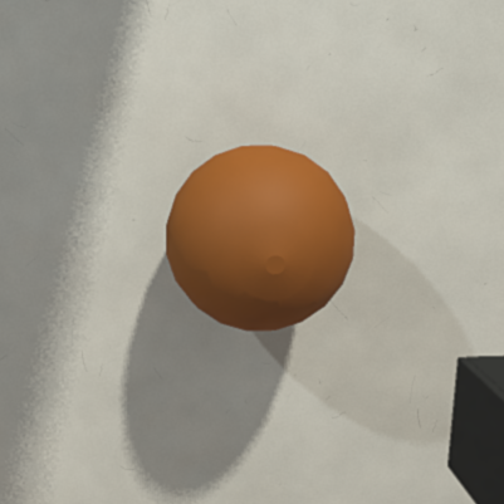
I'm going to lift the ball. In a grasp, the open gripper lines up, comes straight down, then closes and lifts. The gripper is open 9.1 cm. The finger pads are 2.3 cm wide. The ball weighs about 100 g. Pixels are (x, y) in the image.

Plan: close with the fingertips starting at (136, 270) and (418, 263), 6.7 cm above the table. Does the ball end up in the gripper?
No.
